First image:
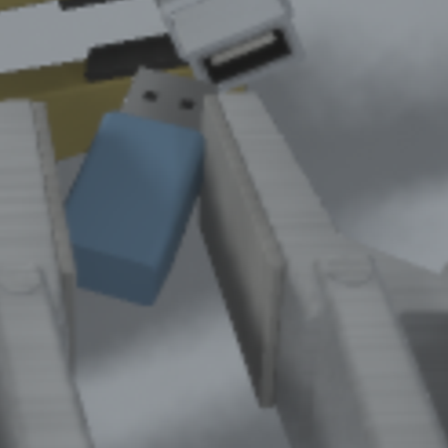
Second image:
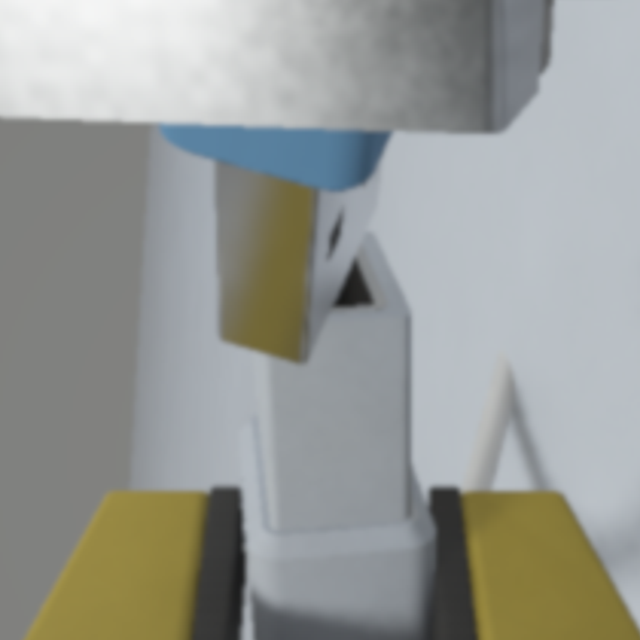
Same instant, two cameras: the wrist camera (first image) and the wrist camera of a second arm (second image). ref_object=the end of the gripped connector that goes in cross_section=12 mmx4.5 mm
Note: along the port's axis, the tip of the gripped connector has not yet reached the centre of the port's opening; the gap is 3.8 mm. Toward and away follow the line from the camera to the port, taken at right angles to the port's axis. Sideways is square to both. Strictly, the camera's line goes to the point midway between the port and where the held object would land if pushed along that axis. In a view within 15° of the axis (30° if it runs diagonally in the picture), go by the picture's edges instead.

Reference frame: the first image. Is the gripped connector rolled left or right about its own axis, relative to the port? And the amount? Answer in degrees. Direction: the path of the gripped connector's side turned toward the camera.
right, 23.8 degrees

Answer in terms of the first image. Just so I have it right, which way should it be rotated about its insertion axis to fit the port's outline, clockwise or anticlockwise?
Anticlockwise

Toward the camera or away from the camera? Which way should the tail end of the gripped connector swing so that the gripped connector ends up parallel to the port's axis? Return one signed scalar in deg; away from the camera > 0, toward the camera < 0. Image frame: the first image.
-4.1

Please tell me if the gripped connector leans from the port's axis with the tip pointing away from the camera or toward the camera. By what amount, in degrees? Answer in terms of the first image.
toward, 4.1 degrees

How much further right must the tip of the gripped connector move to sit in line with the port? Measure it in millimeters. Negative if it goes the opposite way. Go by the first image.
+10.6

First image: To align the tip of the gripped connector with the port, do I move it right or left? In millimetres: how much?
right, 10.6 mm
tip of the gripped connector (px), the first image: [179, 85]
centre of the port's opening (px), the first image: [246, 56]
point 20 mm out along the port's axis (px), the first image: [278, 128]
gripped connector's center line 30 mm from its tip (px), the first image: [117, 234]
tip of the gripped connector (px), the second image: [301, 271]
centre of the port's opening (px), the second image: [322, 273]
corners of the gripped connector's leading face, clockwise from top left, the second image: [298, 184], [378, 206], [305, 369], [216, 343]
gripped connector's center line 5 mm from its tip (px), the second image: [306, 196]
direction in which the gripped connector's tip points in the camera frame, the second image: [-0.07, 0.57, 0.82]
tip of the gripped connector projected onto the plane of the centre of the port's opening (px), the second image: [304, 340]
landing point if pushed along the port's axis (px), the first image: [174, 73]

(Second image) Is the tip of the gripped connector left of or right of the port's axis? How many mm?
left, 1.1 mm

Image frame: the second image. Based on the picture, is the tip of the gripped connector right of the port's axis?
no
